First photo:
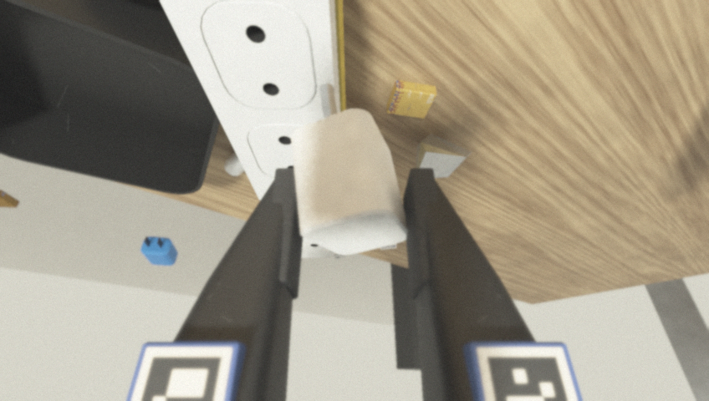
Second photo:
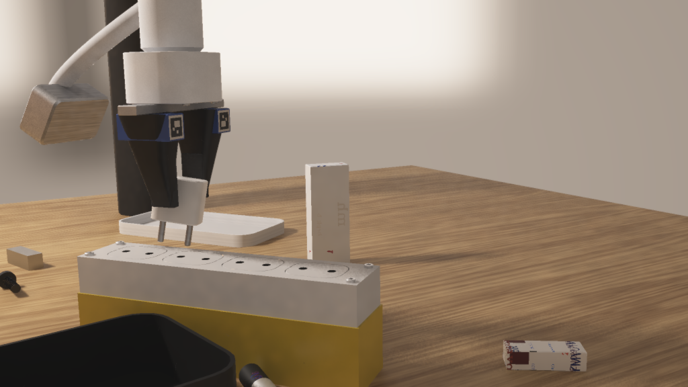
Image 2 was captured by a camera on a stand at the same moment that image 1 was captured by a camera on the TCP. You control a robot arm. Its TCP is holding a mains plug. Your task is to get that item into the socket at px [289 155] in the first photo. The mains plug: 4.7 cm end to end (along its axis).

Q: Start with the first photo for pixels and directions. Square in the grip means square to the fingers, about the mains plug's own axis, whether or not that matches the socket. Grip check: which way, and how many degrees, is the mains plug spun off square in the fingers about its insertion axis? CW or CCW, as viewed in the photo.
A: CCW 19.9°
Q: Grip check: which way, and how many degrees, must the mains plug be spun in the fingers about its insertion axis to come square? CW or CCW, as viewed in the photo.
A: CW 19.9°
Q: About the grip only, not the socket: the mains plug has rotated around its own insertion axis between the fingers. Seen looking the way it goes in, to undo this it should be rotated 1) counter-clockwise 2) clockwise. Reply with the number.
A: 2
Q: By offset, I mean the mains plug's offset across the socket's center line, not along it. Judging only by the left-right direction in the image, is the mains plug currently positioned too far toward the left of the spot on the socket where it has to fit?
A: No
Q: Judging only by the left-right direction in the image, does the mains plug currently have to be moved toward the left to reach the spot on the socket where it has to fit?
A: Yes
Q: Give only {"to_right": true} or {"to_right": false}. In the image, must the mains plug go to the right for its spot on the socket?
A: {"to_right": false}
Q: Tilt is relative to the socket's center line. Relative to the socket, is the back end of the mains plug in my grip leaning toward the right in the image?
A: Yes
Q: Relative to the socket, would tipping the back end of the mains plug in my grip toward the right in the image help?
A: No
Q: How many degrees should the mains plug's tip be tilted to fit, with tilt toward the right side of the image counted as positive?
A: 10.0°
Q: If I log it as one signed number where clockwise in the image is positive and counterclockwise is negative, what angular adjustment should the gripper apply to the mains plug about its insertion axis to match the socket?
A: 20.4°
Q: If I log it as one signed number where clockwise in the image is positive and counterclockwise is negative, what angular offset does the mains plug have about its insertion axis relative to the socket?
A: -20.4°
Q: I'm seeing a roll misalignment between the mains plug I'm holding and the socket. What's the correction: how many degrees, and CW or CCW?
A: 20.4° CW
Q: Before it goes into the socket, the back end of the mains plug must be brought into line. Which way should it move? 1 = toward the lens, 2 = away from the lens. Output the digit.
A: 1
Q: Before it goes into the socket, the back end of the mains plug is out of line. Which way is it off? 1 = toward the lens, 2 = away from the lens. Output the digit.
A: 2
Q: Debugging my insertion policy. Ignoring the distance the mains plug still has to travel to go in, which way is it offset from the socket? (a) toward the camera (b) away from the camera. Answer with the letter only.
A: a
